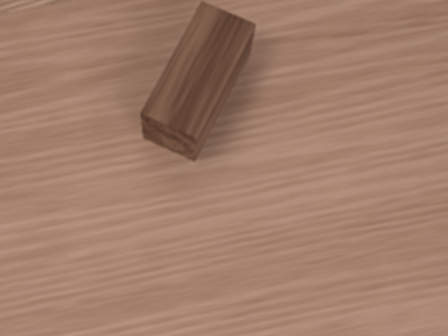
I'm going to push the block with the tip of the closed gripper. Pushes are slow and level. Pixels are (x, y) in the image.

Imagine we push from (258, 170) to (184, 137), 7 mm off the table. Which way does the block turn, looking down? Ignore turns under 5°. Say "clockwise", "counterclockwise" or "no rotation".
clockwise
